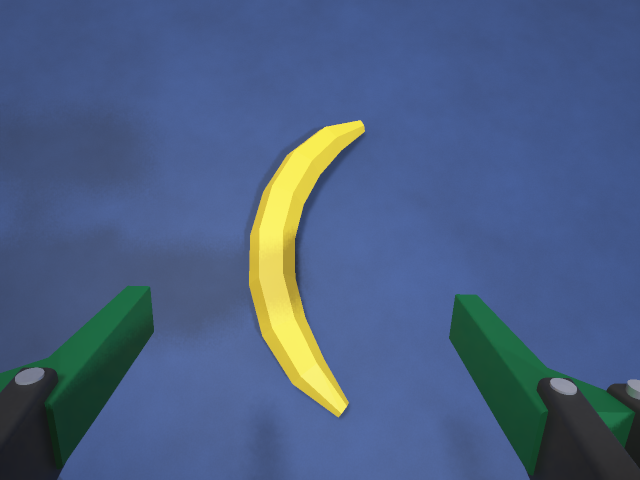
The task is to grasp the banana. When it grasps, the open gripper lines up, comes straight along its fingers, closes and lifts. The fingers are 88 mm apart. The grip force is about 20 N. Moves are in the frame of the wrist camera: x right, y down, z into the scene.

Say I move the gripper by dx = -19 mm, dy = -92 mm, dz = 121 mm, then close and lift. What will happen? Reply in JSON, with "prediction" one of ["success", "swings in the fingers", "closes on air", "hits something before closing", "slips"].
{"prediction": "closes on air"}

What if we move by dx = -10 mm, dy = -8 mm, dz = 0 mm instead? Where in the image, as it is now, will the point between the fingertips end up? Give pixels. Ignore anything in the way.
(269, 285)

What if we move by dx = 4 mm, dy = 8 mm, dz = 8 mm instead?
(318, 335)
